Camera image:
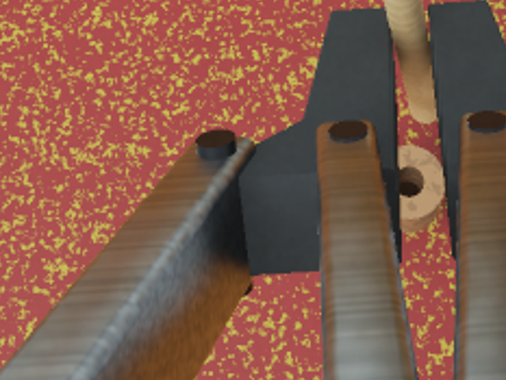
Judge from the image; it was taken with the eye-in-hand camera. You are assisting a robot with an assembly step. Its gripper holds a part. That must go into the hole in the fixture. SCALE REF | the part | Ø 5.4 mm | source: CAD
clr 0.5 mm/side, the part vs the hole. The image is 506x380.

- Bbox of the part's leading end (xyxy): [414, 98, 438, 121]
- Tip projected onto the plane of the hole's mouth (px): (417, 169)
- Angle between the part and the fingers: 49.3°
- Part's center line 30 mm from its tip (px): (409, 30)

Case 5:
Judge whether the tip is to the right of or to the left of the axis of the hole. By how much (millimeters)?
Right, 2 mm

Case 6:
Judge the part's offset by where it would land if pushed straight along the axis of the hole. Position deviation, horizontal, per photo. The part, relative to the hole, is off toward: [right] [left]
Right

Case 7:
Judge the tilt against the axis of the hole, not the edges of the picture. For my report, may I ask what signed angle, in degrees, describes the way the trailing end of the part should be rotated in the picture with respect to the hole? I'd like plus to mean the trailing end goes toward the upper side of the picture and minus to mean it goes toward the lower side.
-8.2°

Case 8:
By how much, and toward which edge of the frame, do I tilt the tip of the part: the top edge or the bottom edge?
8.2° toward the top edge

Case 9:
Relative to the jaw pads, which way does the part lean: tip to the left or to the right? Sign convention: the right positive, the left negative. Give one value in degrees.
3.6
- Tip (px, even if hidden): (426, 109)

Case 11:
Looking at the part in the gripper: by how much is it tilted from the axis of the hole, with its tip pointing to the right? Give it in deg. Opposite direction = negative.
6.8

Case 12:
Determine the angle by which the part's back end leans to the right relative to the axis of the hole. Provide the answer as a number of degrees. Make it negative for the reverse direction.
-6.8
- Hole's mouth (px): (408, 181)

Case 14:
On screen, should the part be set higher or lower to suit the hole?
lower
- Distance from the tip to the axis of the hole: 3 mm
